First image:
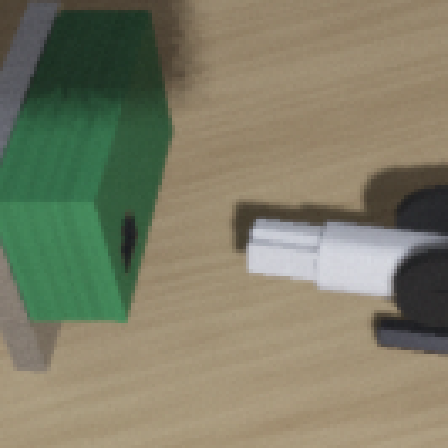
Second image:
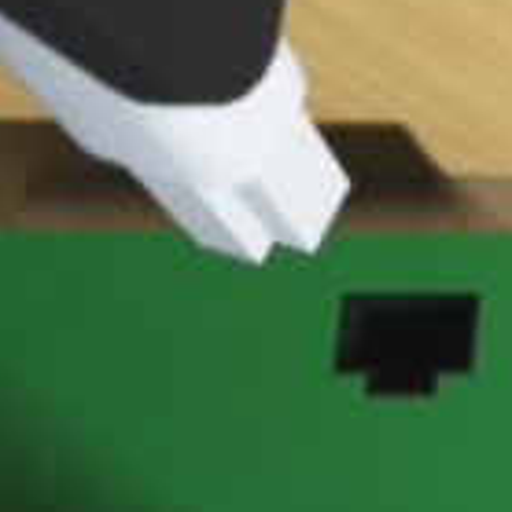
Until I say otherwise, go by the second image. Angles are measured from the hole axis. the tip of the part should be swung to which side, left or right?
right
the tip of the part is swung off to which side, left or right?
left
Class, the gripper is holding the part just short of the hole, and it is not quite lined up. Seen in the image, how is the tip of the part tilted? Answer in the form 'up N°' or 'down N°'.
down 4°
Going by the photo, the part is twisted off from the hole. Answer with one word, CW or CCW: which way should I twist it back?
CCW
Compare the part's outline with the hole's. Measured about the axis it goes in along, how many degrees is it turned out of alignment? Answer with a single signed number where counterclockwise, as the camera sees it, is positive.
-17 degrees
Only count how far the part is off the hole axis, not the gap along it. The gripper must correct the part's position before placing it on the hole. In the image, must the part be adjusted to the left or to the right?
To the right
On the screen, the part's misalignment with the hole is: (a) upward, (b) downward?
(a) upward
